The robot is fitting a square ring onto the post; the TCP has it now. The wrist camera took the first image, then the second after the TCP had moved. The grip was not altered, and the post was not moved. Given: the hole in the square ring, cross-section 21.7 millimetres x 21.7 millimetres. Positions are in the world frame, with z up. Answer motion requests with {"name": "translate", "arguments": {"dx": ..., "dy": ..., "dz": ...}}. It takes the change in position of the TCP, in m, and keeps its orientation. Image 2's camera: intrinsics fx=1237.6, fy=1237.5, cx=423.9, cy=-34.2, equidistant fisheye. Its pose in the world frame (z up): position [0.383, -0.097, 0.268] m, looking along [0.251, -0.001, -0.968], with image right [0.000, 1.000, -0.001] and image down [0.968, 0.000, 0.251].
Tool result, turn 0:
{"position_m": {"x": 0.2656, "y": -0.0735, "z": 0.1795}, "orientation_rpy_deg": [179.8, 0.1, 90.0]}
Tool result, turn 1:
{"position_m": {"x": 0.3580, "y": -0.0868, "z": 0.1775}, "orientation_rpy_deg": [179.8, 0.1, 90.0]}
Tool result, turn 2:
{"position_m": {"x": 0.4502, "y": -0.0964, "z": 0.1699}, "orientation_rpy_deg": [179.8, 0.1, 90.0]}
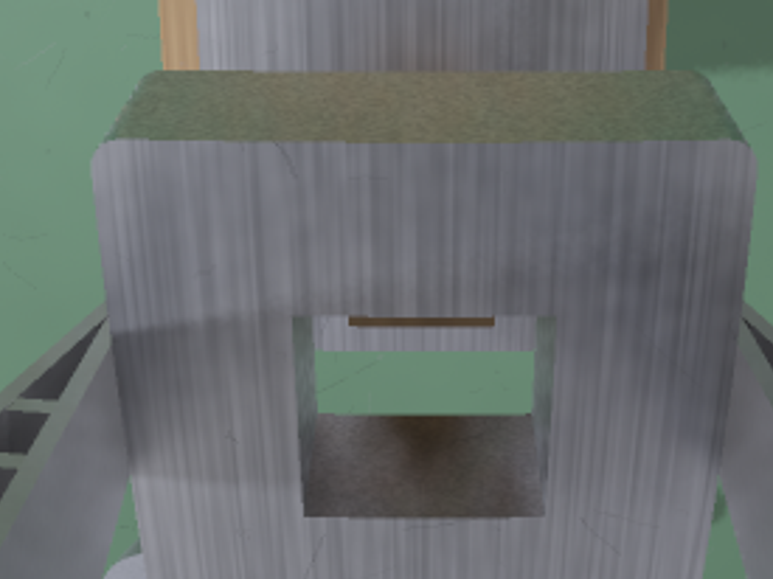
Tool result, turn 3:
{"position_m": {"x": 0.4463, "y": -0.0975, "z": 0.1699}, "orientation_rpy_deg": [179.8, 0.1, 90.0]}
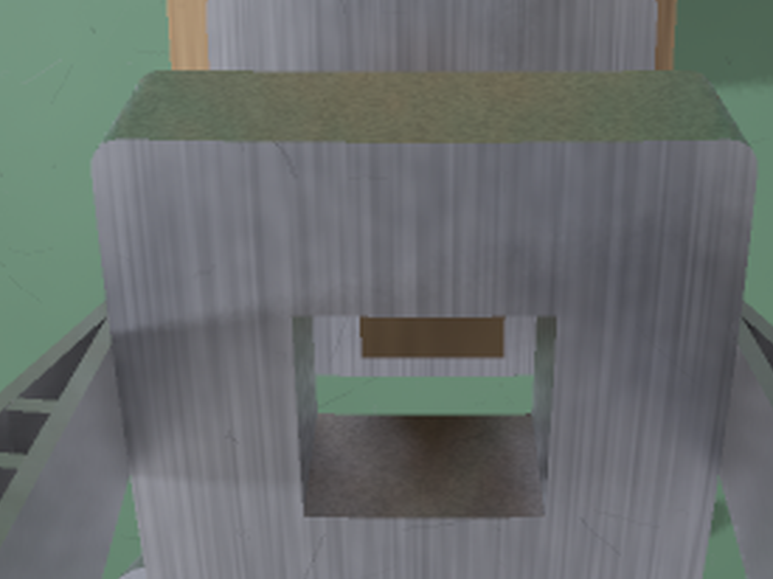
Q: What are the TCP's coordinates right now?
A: {"x": 0.4463, "y": -0.0975, "z": 0.1699}
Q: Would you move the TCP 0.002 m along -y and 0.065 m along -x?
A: {"name": "translate", "arguments": {"dx": -0.0650, "dy": -0.0020, "dz": 0.0000}}
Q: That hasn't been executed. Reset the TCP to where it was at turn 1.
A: {"name": "translate", "arguments": {"dx": -0.0883, "dy": 0.0107, "dz": 0.0076}}
